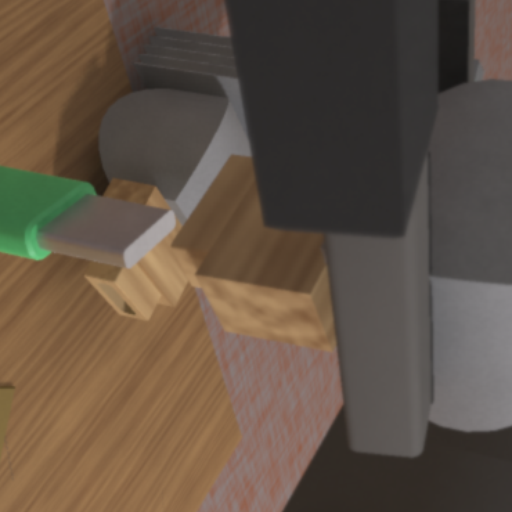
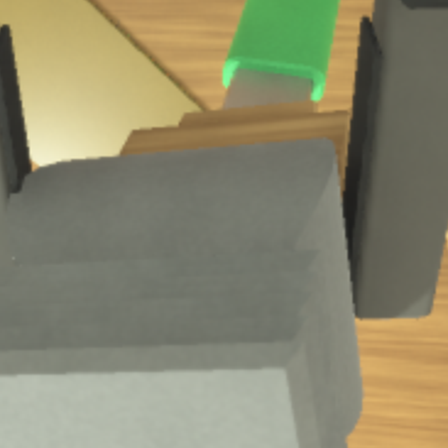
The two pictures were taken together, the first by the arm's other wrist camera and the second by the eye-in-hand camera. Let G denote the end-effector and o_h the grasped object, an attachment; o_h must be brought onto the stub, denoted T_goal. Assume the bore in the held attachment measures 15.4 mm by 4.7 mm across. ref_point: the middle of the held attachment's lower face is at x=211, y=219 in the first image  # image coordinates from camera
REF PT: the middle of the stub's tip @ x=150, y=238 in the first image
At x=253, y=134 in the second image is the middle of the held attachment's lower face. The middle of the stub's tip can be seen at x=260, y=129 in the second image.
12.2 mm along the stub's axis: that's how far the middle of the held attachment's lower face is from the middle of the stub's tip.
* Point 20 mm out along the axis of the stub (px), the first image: x=262, y=262
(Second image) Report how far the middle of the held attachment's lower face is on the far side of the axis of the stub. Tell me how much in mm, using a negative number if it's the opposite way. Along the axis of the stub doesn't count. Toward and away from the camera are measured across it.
-6.1
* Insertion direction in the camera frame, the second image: [0.17, -0.68, 0.71]
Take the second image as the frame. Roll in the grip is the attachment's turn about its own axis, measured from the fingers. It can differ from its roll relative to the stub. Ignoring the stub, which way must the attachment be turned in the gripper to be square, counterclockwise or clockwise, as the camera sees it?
It must be turned clockwise in the gripper.
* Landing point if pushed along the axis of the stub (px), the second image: x=263, y=95
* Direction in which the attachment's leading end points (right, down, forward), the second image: [0.19, -0.63, 0.76]
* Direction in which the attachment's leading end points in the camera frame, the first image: [-0.93, -0.18, 0.31]
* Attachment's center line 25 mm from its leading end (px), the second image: x=223, y=221
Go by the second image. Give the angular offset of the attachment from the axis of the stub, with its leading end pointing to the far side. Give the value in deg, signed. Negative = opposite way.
+4
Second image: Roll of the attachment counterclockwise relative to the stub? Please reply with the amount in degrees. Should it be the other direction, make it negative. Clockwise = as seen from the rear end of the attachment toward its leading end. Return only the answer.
+15
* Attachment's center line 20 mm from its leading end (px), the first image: x=329, y=237
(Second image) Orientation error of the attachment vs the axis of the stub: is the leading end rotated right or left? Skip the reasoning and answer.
Right
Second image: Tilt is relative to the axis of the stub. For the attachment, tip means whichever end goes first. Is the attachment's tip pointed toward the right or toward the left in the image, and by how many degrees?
Toward the right, 2°
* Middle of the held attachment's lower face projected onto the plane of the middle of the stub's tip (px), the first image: x=142, y=205
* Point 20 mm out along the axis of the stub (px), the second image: x=243, y=198
